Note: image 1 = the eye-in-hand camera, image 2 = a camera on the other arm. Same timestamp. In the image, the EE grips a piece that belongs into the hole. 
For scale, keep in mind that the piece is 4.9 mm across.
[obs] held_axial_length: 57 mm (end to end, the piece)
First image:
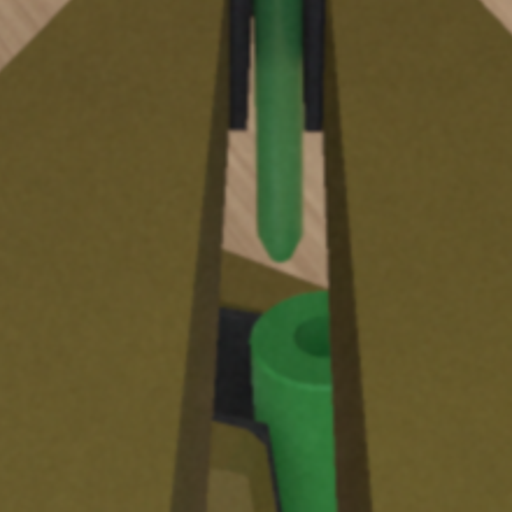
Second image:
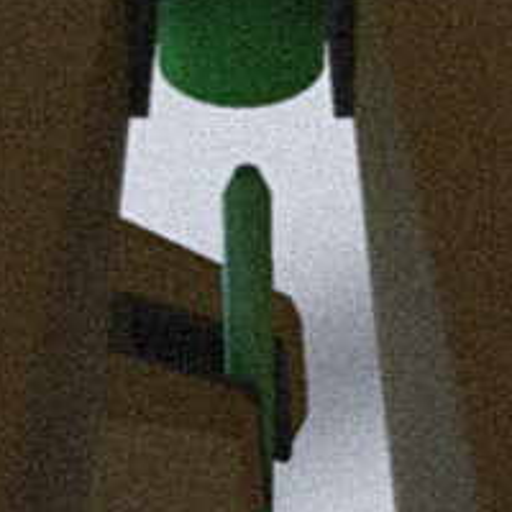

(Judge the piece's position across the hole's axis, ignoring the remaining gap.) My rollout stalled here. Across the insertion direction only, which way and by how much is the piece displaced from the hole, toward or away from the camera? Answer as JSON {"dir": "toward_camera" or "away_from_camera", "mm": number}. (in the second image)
{"dir": "toward_camera", "mm": 5.0}
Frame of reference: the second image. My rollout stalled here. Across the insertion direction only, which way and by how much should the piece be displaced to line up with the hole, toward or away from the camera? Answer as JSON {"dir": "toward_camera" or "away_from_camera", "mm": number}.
{"dir": "away_from_camera", "mm": 5.0}
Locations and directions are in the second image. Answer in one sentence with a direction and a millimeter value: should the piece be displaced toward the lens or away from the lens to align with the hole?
It should be displaced 5.0 mm away from the lens.
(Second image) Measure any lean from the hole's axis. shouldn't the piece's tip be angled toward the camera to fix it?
no
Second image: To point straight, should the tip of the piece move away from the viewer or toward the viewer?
away
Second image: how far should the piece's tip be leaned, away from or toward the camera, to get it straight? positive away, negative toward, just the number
+1.6°
